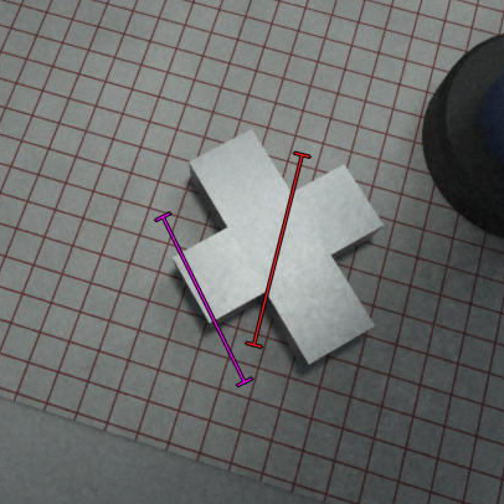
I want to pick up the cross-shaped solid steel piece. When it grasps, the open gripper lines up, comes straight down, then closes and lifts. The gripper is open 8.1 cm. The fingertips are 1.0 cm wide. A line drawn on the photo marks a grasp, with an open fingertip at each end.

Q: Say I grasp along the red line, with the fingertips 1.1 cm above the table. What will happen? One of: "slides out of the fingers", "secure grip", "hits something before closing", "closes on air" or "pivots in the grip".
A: secure grip
